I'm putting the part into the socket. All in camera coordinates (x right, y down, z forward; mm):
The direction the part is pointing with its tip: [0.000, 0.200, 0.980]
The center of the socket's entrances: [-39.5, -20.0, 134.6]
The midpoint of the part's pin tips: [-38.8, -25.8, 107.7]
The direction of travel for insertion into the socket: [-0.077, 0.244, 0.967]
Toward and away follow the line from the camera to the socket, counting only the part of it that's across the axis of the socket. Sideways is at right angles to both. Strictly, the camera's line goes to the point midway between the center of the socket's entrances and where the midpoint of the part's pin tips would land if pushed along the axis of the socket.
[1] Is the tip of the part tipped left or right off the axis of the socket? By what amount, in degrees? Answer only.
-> Right, 5°
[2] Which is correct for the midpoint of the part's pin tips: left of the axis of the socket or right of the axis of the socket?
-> Left
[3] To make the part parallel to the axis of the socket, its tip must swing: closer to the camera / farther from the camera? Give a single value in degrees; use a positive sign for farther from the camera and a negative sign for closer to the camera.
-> 0
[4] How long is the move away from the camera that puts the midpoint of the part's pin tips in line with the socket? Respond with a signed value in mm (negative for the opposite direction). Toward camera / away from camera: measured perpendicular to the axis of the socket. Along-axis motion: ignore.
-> 0.0
